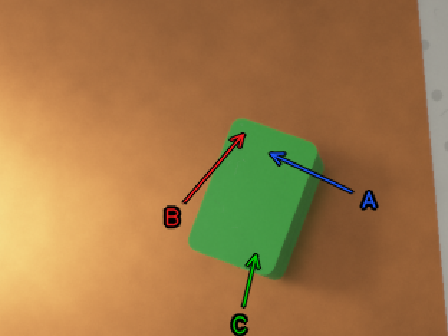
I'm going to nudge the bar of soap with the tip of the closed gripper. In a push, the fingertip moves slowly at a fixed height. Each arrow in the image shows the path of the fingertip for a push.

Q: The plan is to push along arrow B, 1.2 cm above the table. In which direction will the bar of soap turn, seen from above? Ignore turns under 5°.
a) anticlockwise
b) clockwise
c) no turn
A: b
